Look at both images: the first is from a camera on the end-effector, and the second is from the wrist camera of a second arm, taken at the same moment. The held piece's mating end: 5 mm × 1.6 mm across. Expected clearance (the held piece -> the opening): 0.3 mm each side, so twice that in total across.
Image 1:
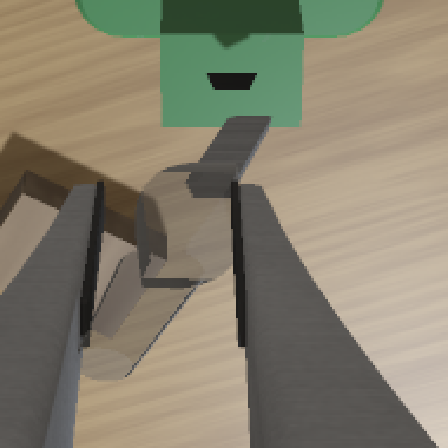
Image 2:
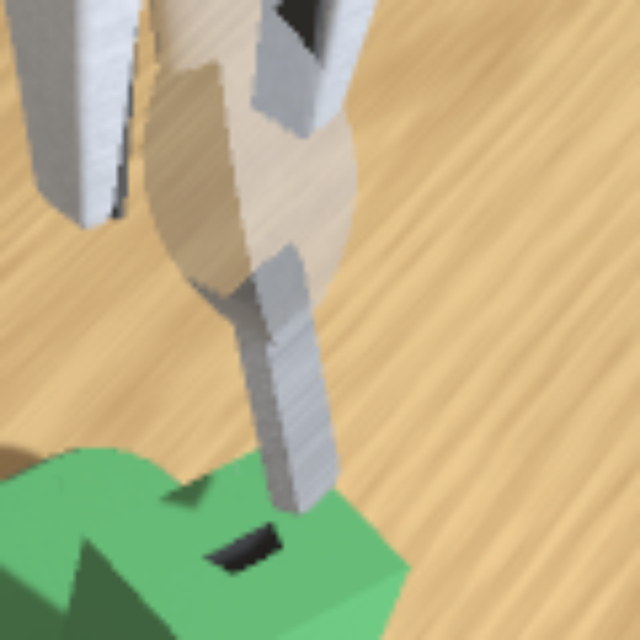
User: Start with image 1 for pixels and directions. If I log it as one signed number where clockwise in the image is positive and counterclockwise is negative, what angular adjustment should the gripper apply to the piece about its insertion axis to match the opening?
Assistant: 9°

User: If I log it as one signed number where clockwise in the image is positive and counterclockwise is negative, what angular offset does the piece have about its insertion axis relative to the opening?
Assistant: -9°

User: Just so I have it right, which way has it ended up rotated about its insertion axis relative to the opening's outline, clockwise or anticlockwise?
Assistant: Anticlockwise

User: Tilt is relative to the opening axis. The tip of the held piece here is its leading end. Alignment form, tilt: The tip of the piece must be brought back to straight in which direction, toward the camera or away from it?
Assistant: The tip must be brought back 14° toward the camera.

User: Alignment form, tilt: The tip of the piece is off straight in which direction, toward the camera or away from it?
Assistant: The tip is off straight by 14° away from the camera.

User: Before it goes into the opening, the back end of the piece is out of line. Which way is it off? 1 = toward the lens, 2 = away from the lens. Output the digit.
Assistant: 1

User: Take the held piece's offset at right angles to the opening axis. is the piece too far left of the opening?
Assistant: no

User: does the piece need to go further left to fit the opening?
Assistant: yes

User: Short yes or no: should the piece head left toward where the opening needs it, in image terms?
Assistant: Yes

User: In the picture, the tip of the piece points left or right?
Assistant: right

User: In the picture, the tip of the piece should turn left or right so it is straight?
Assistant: left

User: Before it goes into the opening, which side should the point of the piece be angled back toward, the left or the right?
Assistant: It should be angled back toward the left.

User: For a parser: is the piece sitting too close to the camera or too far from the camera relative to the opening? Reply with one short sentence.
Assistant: It is too far from the camera.

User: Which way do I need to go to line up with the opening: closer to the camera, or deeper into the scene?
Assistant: Closer to the camera.

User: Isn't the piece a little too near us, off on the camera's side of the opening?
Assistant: No
